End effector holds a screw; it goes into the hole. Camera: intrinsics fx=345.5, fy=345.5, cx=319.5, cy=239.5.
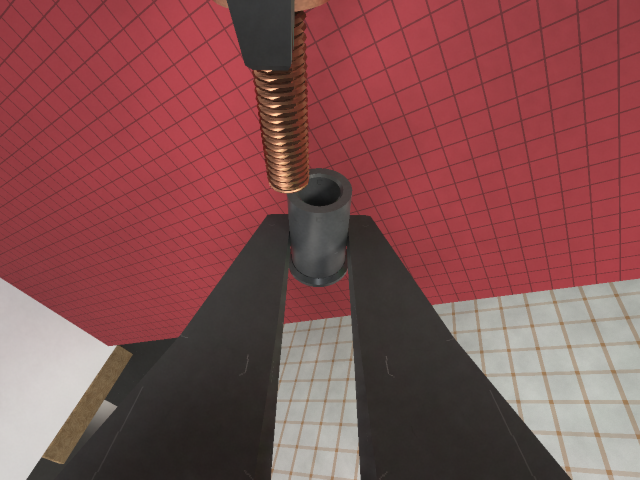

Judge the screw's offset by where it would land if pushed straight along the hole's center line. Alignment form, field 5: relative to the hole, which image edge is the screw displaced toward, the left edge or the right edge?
Left edge

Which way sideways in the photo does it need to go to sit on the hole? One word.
right
